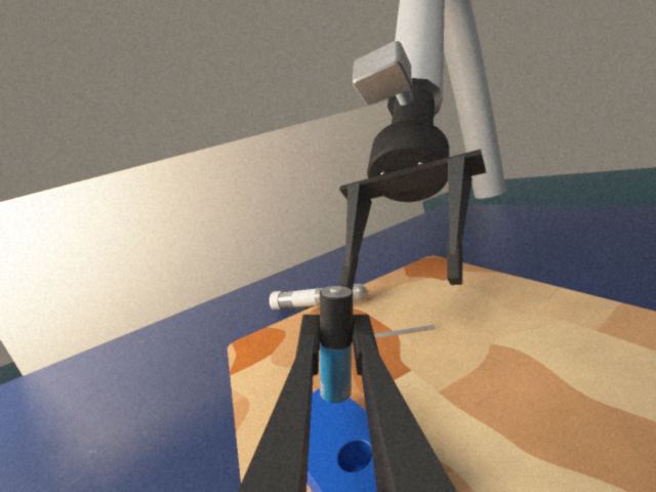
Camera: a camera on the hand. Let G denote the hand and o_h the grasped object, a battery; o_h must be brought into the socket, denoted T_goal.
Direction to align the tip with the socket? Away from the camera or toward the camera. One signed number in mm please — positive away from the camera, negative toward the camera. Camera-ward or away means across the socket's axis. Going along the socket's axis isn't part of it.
-5.7

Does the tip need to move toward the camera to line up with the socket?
Yes

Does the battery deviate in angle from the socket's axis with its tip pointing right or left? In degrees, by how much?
Left, 16.5°

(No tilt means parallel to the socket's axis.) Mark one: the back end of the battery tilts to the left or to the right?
right
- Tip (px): (335, 392)
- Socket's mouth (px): (354, 454)
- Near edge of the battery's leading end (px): (339, 403)
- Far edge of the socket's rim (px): (350, 441)
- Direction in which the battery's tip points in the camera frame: [0.00, 0.97, 0.25]
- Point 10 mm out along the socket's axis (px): (348, 437)
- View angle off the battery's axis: 51.3°
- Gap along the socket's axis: 30.3 mm
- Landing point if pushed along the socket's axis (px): (353, 444)
